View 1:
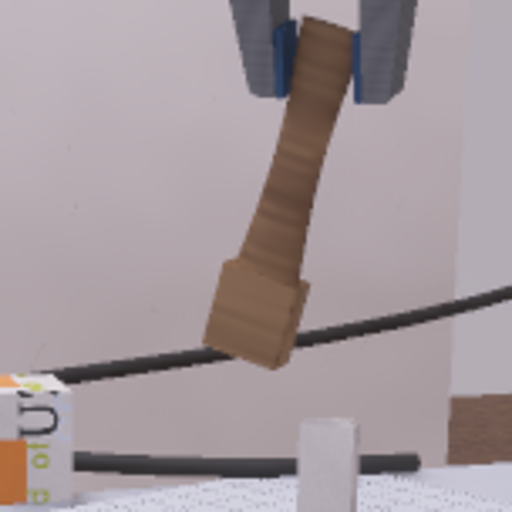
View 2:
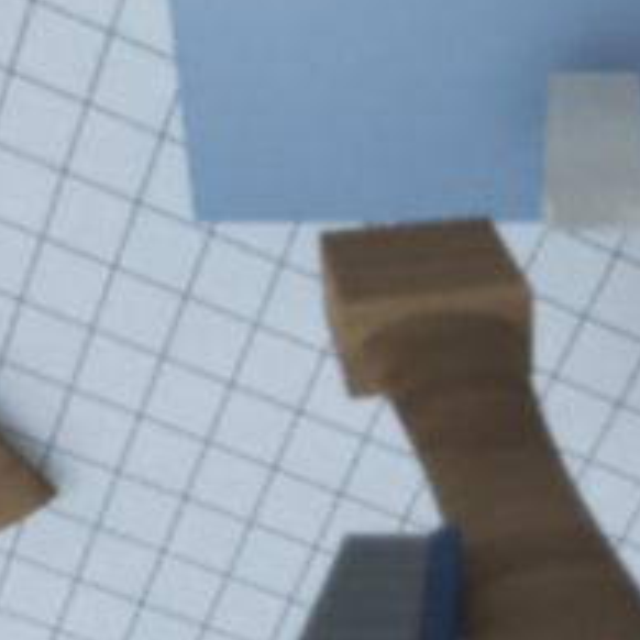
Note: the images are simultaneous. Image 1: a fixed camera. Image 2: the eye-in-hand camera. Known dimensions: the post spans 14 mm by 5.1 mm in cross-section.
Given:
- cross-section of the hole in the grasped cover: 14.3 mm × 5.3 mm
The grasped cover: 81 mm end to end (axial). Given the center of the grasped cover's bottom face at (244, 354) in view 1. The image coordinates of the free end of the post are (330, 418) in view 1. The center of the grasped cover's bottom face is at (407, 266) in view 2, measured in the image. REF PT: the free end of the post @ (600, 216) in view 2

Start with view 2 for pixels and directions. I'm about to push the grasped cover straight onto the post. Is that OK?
Not yet. Swing the grasped cover's rear end 15° left, pivoting on its leading end. Shift the grasped cover 22.1 mm right and 3.6 mm to the near side. Then slide it straight on.
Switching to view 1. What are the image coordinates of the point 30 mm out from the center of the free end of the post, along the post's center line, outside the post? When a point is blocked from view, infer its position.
(334, 295)
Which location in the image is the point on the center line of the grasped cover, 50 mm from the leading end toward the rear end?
(299, 156)
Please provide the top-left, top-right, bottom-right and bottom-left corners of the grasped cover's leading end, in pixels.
(200, 343), (216, 336), (289, 364), (273, 371)
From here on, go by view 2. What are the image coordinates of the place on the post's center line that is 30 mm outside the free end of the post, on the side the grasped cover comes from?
(604, 315)
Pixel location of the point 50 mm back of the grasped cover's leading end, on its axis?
(500, 482)
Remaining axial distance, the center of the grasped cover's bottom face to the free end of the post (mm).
14.0 mm
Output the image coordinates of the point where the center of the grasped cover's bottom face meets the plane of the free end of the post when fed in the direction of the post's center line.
(418, 223)
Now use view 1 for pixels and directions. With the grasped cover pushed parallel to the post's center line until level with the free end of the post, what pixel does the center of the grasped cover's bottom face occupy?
(243, 410)
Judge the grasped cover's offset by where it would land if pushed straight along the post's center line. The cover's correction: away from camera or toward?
Toward the camera.
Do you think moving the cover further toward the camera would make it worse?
No
